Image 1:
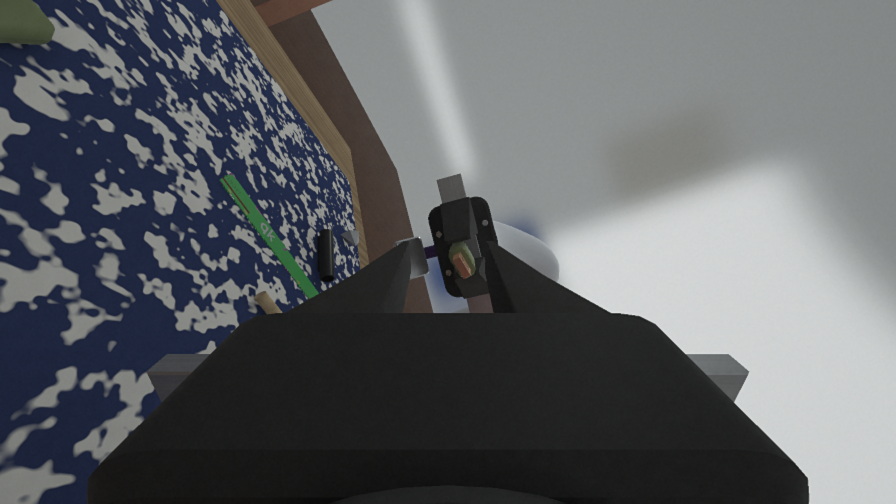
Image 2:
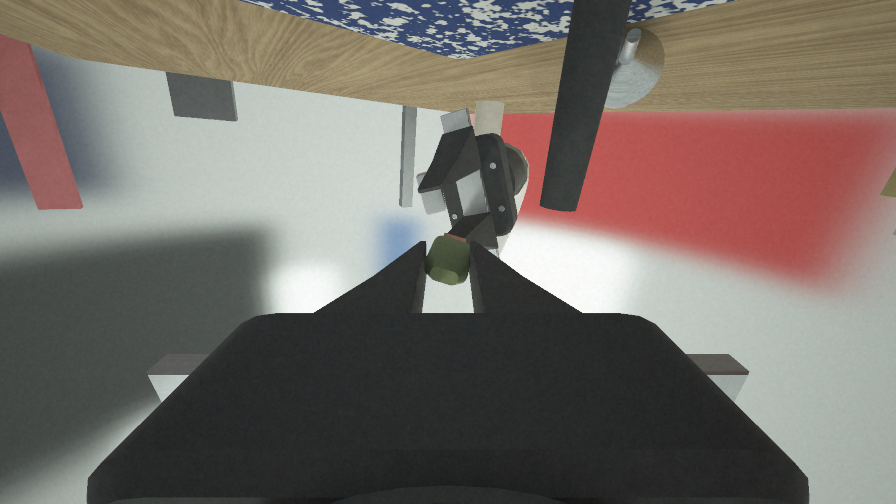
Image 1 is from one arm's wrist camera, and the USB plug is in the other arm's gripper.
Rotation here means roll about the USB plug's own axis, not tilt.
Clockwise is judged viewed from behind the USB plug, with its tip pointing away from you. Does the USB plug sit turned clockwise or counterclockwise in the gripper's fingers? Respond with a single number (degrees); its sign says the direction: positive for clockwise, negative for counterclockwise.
16

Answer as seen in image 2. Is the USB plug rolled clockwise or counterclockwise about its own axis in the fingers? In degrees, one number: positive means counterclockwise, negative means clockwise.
-16

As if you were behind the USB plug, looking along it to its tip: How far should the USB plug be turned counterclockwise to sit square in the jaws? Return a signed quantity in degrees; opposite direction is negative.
16
